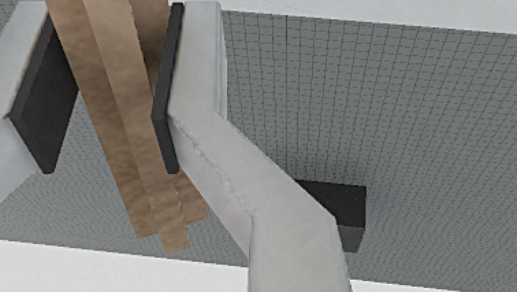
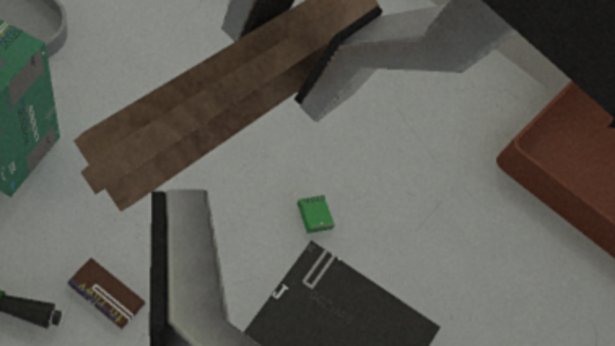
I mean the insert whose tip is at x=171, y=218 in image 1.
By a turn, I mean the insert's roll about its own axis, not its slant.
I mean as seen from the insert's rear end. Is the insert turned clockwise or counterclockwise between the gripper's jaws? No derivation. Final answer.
Counterclockwise

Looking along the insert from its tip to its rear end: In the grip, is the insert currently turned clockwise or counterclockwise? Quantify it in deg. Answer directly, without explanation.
Clockwise, 19°

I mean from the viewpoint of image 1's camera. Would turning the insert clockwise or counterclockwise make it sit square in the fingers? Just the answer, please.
Clockwise
